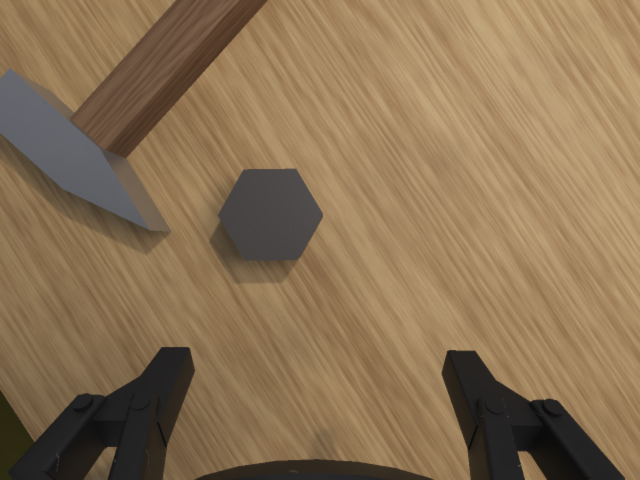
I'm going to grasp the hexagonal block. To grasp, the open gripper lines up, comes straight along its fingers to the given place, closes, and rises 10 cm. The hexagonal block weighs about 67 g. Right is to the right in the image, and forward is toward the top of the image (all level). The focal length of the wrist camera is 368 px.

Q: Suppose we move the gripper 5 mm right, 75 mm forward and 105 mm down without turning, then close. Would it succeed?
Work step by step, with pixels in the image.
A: Open fingertips: (260, 179) and (392, 181)
Their height above the table: 19 mm
Way in: a finger hits the hexagonal block at (255, 200).
Answer: No

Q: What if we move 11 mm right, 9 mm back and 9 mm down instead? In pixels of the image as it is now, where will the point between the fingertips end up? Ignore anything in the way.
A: (351, 378)

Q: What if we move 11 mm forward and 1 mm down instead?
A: (318, 327)
